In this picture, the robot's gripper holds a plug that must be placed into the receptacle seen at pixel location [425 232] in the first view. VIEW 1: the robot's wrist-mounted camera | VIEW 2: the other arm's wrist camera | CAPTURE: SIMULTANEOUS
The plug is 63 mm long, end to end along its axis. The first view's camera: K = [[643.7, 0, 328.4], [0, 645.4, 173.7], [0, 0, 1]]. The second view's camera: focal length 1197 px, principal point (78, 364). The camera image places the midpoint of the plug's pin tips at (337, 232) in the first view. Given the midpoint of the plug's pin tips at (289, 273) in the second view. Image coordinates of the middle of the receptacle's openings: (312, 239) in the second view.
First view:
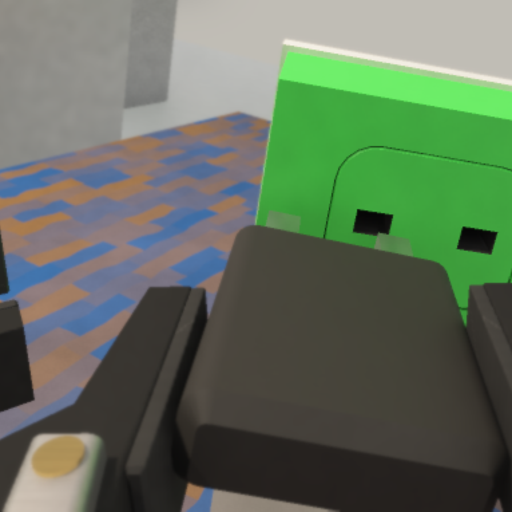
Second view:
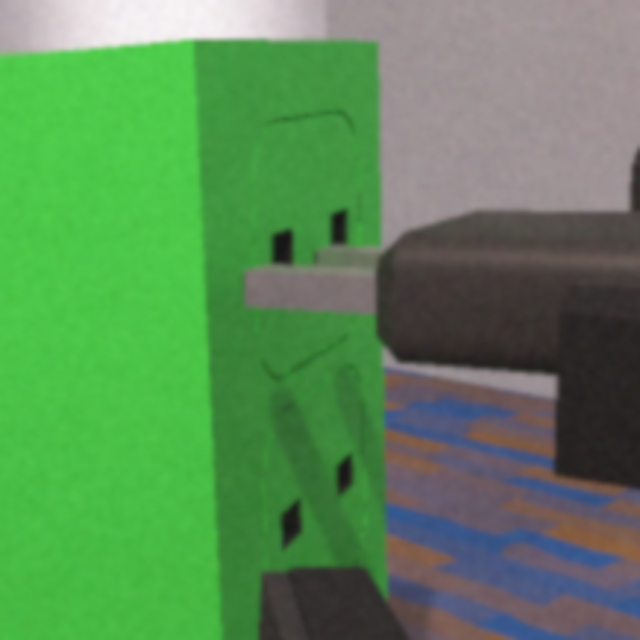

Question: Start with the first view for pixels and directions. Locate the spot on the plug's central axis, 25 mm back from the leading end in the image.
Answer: (338, 298)

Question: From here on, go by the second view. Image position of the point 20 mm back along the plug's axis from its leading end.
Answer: (458, 280)

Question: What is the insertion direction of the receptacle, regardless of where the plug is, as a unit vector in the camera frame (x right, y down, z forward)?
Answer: [-0.86, -0.05, 0.51]

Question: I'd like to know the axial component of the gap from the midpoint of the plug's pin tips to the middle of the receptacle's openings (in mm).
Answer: 3.6

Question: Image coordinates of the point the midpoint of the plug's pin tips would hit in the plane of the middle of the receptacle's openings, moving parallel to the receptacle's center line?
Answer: (261, 273)

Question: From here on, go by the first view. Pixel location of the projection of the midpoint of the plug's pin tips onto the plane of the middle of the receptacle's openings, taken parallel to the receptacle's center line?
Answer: (337, 225)

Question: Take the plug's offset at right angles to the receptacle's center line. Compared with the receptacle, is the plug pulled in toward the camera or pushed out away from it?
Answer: Pulled in

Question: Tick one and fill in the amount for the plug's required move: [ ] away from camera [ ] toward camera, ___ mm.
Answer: Away from camera, 5.6 mm

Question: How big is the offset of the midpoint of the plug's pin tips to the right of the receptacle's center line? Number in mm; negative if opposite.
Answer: -17.3

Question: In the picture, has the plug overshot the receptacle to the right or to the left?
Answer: It has overshot to the left.

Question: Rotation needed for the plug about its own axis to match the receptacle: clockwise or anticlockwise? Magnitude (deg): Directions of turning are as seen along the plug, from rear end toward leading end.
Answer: 2° anticlockwise

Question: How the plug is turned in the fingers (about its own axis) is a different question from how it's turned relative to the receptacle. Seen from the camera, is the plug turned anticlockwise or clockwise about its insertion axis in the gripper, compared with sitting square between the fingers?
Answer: Clockwise

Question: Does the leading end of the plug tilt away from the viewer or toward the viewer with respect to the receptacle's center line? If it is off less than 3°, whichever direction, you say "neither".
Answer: neither

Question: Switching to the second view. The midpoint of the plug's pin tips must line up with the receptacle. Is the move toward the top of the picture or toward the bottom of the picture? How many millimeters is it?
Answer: 4.3 mm up

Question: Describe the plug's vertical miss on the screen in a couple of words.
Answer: Too far down
